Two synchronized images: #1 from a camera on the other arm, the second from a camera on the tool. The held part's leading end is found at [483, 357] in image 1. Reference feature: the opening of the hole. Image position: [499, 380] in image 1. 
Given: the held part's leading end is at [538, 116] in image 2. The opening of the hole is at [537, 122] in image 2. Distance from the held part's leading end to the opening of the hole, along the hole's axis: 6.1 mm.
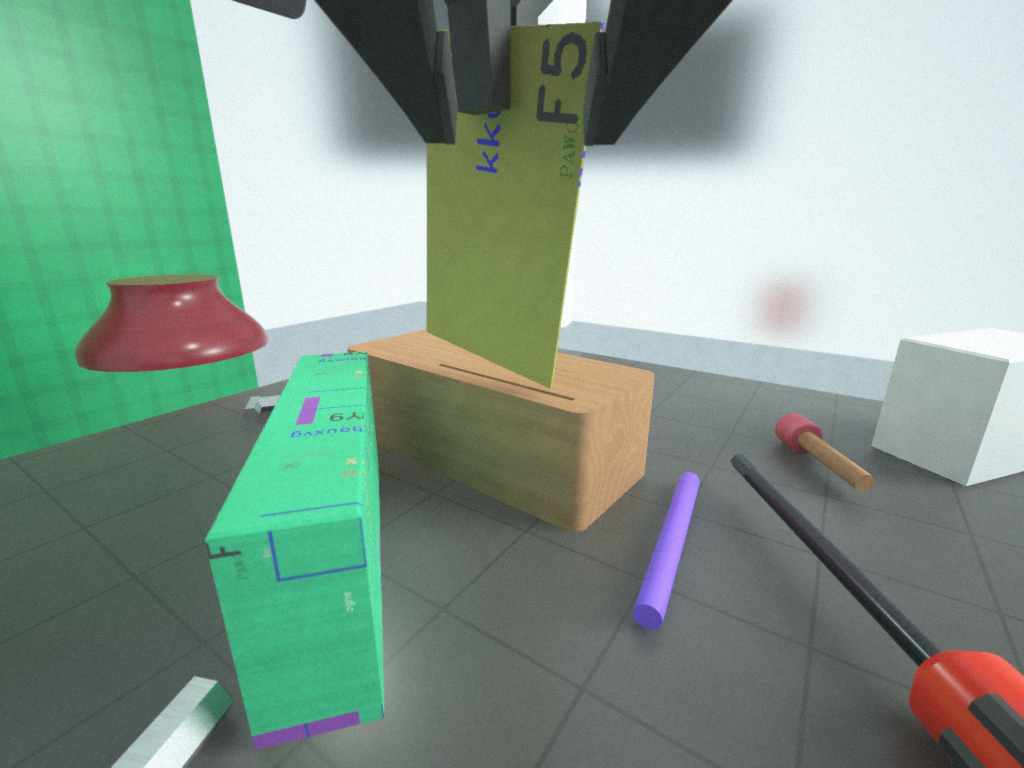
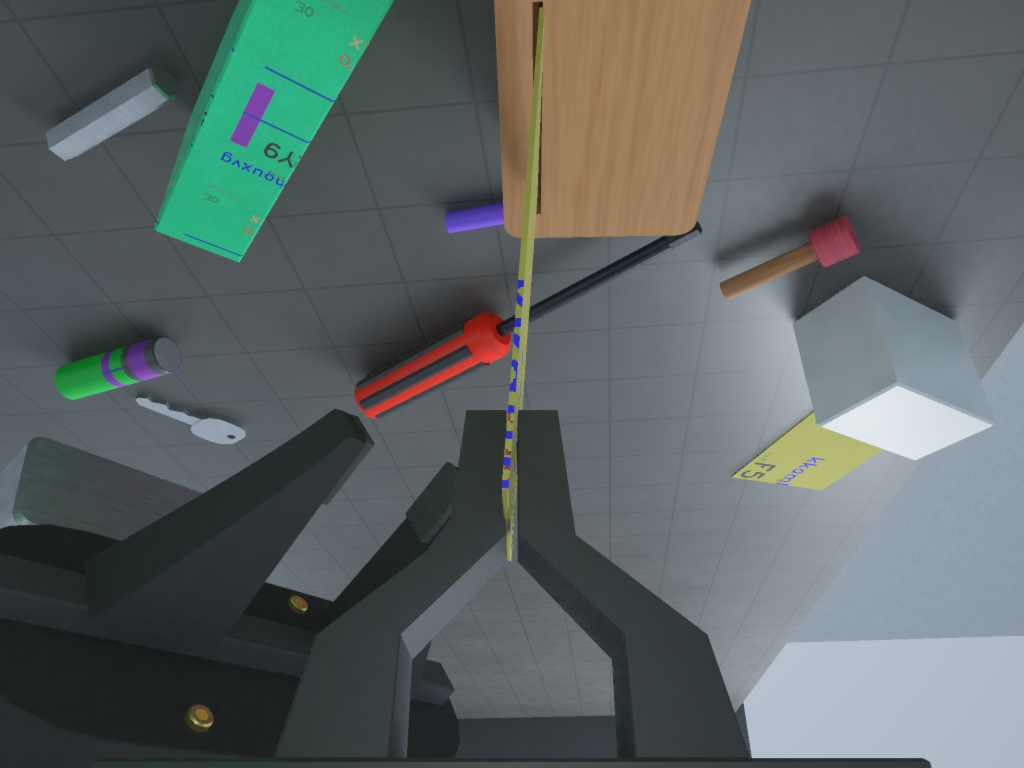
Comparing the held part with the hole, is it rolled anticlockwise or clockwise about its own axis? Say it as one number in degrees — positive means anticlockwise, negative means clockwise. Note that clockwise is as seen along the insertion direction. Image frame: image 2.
-1

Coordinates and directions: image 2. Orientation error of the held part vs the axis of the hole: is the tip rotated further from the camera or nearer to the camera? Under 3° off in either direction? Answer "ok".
nearer

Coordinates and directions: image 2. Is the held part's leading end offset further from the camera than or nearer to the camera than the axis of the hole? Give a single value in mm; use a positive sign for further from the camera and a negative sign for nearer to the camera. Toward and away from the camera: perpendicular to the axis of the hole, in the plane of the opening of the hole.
-6.5

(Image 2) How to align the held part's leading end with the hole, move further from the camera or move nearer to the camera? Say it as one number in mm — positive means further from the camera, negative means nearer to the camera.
6.5
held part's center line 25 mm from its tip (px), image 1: [488, 281]
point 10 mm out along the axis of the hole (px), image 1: [498, 349]
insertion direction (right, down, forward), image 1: [0.00, 0.95, 0.32]
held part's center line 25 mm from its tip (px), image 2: [530, 218]
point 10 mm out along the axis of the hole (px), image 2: [538, 154]
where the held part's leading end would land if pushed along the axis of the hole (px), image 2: [537, 97]
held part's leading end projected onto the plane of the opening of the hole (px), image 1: [483, 376]

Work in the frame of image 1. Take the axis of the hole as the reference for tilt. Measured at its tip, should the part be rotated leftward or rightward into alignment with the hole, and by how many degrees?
Rightward, 4°
